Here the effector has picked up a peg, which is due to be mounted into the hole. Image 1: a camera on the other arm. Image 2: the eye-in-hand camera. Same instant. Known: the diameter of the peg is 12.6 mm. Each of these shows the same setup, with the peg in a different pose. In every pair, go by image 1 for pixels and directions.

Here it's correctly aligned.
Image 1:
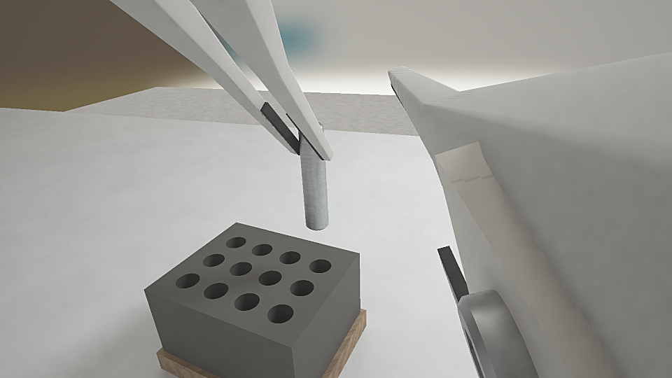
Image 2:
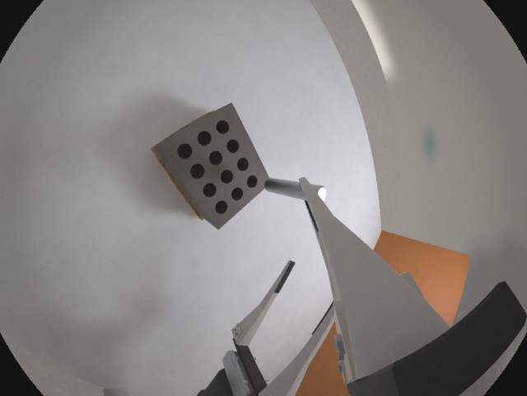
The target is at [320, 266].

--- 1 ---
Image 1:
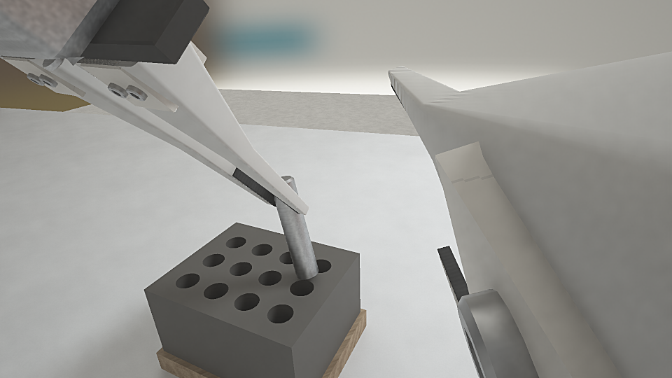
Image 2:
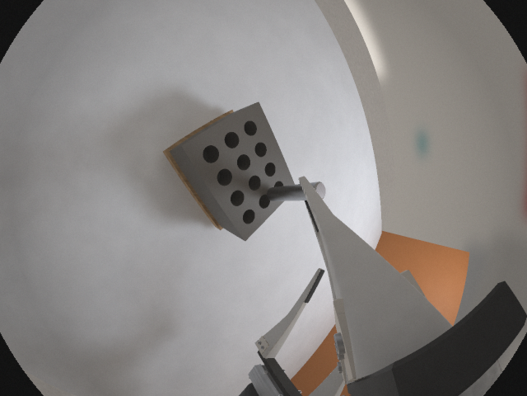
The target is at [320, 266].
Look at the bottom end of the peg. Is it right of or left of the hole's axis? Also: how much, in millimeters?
Left, 7.2 mm

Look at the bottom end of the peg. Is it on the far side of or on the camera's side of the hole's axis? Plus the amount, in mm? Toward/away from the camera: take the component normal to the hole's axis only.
Camera's side, 9.2 mm

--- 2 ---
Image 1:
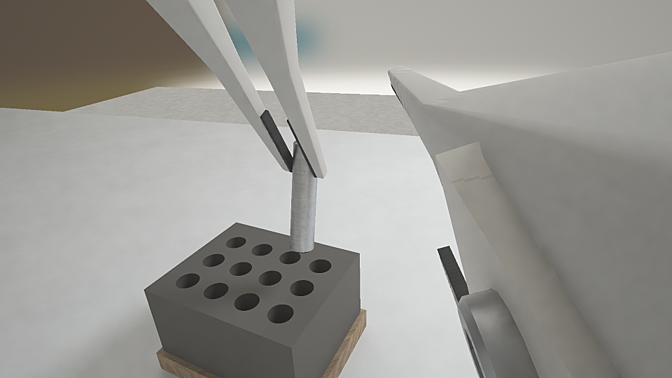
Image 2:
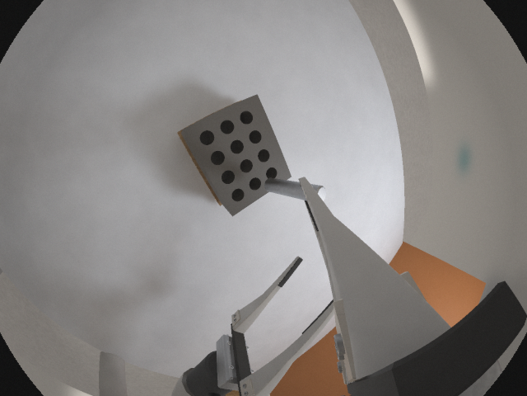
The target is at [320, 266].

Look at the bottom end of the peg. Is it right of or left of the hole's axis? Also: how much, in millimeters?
Left, 9.4 mm

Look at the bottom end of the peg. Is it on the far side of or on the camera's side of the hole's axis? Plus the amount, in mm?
Camera's side, 12.4 mm
